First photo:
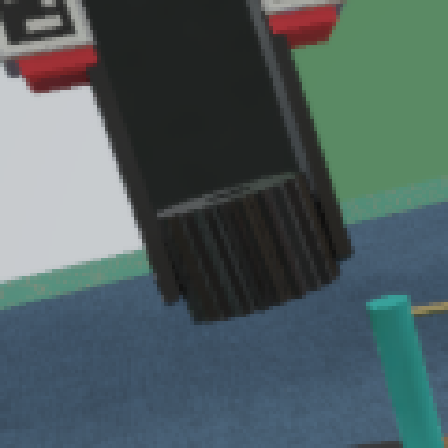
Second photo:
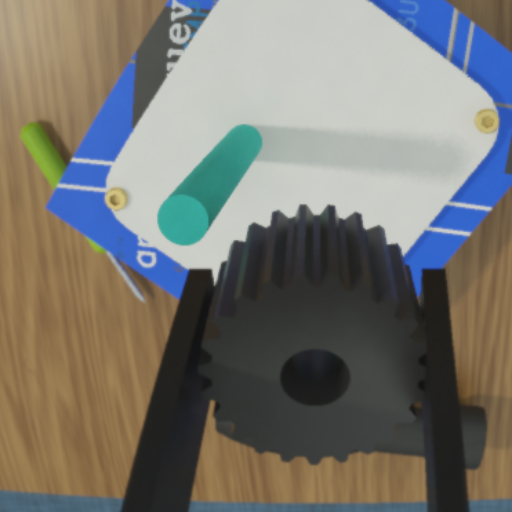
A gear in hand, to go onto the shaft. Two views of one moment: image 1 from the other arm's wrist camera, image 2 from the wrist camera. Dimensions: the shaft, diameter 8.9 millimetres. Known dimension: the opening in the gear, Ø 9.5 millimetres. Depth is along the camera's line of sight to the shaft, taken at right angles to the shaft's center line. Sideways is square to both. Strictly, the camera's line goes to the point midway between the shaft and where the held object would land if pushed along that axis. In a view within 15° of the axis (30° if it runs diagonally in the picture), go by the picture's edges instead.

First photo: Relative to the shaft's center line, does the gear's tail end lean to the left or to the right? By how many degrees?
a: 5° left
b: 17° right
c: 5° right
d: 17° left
a
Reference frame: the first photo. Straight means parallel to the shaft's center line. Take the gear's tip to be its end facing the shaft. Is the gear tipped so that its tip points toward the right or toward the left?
Its tip points toward the right.
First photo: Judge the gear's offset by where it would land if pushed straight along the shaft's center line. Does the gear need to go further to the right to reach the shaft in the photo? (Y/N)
Y
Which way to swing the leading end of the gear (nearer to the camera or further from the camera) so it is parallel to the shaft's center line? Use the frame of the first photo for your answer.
Further
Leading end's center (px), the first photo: (268, 296)
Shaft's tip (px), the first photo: (387, 301)
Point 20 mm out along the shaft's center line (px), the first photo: (364, 211)
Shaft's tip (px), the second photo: (182, 220)
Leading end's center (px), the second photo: (314, 295)
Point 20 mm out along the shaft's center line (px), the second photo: (148, 265)
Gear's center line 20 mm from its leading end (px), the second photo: (315, 367)
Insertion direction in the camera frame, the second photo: [-0.02, -0.40, 0.92]
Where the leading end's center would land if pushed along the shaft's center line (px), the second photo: (317, 283)
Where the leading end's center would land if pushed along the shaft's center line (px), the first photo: (274, 317)
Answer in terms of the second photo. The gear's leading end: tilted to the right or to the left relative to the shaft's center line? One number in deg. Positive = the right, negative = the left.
-6
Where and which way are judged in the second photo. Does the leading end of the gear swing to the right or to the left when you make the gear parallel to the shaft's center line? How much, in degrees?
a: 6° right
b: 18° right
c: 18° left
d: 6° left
a
